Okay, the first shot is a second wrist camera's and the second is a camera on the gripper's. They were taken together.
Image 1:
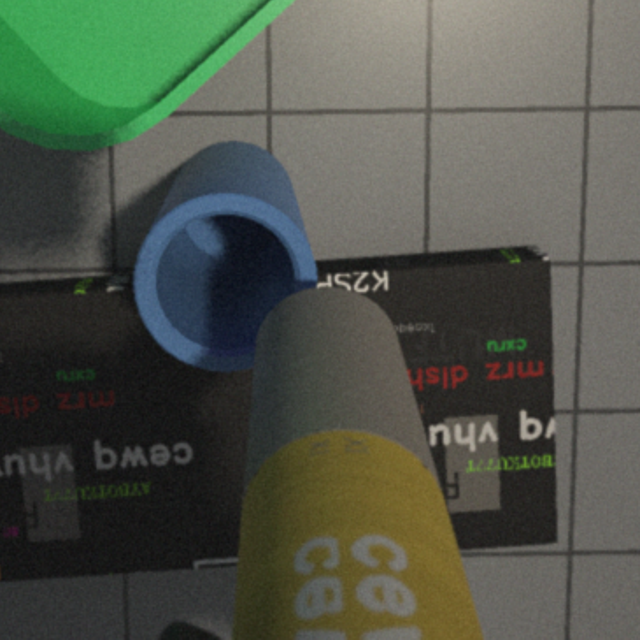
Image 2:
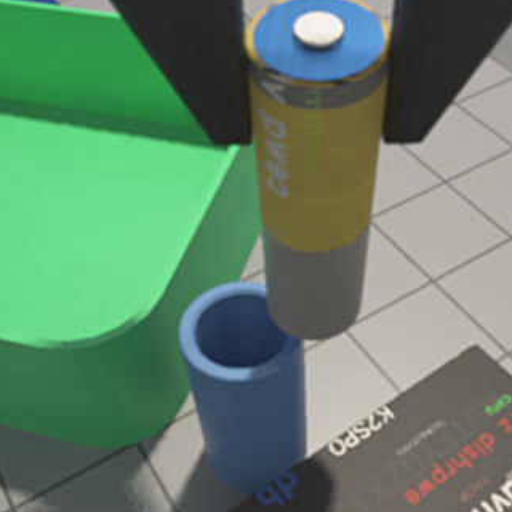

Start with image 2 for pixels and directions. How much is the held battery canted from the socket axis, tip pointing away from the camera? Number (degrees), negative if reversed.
7
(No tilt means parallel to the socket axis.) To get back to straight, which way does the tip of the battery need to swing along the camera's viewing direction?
Toward the camera
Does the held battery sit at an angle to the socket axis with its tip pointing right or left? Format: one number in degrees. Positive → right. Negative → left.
0
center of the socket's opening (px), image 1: (225, 284)
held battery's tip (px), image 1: (326, 351)
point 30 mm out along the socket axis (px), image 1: (217, 375)
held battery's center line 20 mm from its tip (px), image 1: (335, 442)
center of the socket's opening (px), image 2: (241, 327)
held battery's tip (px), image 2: (314, 300)
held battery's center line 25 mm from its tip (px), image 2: (315, 230)
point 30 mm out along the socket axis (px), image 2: (228, 234)
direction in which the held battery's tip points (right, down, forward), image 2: [0.00, 0.56, 0.83]
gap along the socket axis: 7.2 mm
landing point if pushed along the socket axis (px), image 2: (314, 320)
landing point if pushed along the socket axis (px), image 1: (321, 331)
